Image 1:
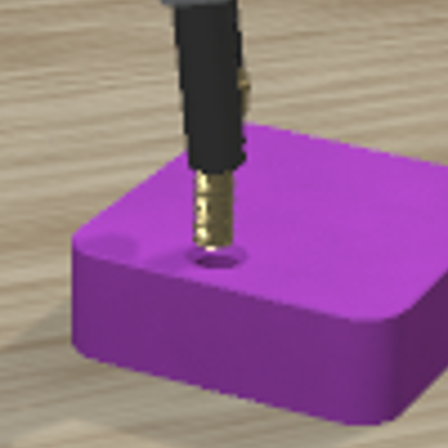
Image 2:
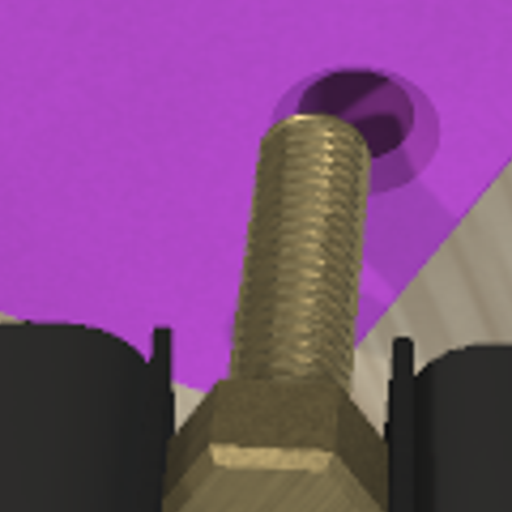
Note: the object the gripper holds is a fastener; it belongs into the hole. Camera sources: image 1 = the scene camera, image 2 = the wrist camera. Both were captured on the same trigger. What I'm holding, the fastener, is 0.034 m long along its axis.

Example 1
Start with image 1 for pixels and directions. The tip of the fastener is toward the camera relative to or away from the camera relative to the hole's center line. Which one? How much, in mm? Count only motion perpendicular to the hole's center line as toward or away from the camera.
Away, 2.8 mm
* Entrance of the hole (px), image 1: (217, 255)
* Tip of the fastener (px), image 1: (213, 242)
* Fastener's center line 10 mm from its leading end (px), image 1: (214, 194)
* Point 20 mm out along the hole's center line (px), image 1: (218, 160)
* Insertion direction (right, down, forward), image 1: [-0.06, 0.91, 0.42]
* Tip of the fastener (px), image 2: (314, 152)
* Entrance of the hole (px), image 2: (355, 132)
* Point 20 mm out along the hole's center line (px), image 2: (352, 333)
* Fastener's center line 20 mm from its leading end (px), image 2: (292, 355)
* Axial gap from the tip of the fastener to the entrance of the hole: 1.5 mm
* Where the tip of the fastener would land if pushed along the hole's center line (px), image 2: (315, 139)
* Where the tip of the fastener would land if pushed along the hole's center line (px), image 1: (213, 249)
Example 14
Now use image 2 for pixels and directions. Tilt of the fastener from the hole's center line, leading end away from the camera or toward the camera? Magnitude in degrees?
0°
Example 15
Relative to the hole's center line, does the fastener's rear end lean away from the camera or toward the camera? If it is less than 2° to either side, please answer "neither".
neither
